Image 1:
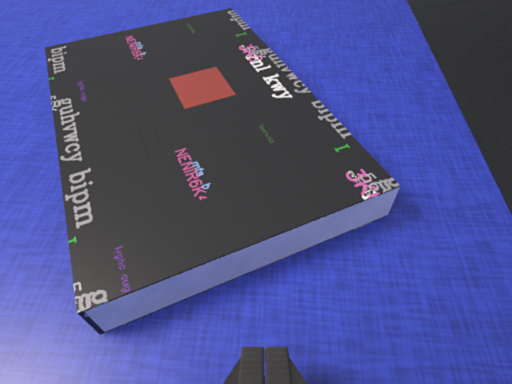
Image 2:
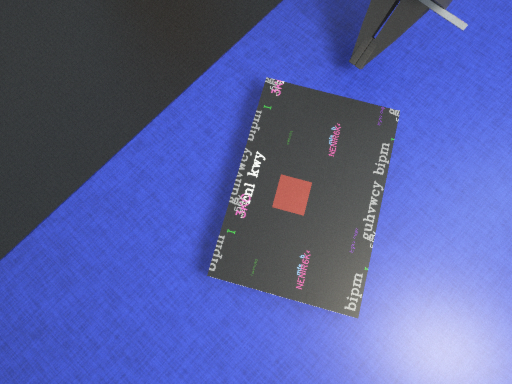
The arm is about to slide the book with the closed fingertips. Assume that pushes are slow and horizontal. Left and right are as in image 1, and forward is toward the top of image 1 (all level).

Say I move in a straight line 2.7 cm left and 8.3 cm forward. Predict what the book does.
It slides along with almost no turn.
